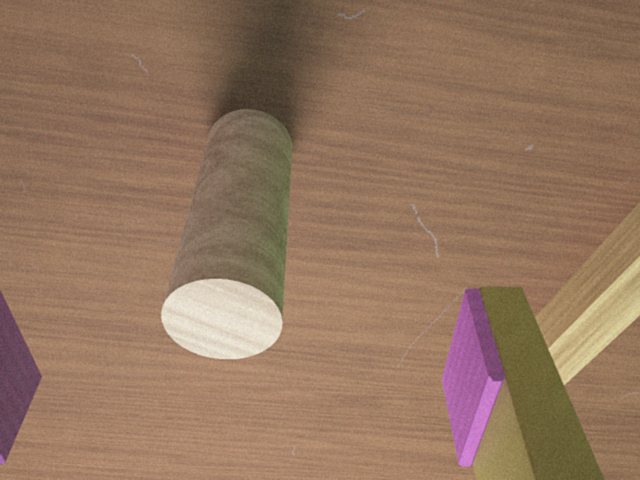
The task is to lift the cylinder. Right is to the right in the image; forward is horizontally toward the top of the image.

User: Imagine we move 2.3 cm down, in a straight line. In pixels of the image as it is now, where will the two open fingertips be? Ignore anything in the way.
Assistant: (70, 237) and (430, 241)

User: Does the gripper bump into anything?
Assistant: No

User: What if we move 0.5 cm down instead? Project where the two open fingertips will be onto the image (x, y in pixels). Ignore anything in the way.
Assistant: (37, 306) and (448, 310)

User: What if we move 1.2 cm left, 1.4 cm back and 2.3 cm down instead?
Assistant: (29, 289) and (361, 292)

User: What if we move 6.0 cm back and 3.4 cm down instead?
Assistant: (147, 380) and (396, 382)

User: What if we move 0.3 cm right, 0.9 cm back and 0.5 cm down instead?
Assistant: (72, 342) and (458, 345)

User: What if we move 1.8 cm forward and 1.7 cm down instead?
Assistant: (28, 173) and (450, 178)
